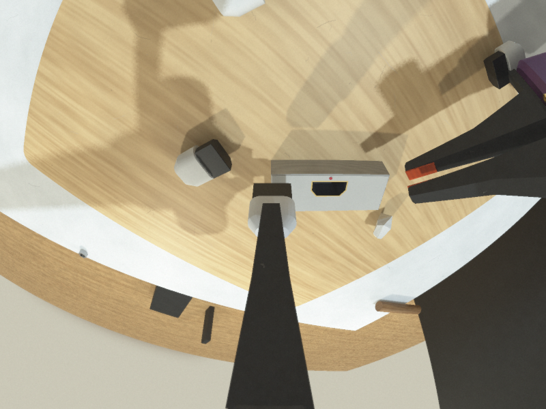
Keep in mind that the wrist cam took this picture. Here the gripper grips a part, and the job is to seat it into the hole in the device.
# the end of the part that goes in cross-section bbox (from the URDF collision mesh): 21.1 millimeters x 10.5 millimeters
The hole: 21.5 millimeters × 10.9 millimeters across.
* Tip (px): (272, 189)
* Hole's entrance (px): (329, 188)
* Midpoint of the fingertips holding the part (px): (271, 221)
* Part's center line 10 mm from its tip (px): (272, 201)
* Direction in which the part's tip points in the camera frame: [0.00, -0.68, 0.74]
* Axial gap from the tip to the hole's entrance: 8 mm
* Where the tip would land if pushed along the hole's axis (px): (272, 181)
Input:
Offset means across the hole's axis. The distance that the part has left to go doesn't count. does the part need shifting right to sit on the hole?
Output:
yes
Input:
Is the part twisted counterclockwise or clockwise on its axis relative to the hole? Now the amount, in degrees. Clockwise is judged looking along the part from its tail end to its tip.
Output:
Clockwise, 2 degrees
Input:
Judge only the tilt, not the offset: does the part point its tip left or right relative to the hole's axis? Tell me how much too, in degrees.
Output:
0 degrees
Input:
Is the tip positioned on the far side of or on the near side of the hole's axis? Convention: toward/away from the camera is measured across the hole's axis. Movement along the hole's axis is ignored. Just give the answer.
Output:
Near side
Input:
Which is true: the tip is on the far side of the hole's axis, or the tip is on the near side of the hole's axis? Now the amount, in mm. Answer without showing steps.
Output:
Near side, 11 mm
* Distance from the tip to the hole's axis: 36 mm
